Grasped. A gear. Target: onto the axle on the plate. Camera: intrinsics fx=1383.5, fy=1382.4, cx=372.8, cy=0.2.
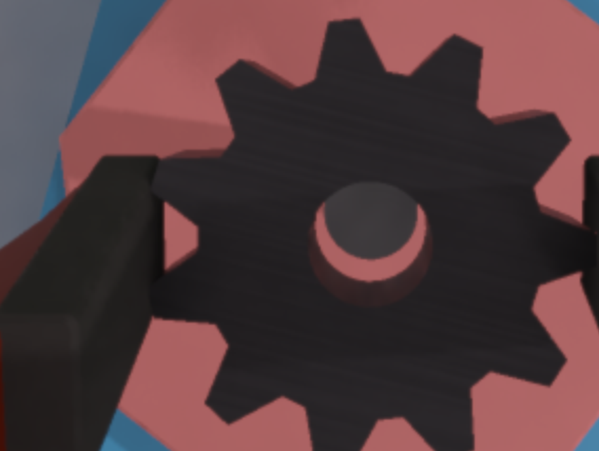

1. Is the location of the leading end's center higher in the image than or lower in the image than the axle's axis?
lower

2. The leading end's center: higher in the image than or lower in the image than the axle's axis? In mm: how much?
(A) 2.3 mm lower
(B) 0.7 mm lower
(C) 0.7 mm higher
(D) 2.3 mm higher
B

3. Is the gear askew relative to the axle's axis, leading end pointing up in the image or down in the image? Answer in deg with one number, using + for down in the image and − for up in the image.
0

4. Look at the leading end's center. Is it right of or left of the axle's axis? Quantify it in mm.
0.0 mm
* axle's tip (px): (370, 212)
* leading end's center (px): (370, 225)
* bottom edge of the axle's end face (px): (370, 259)

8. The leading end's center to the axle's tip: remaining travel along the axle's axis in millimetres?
Unclear when looking along the axis: roughly 0 to 10 mm. A side view would settle it.
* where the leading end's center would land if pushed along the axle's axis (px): (370, 219)
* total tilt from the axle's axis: 0°
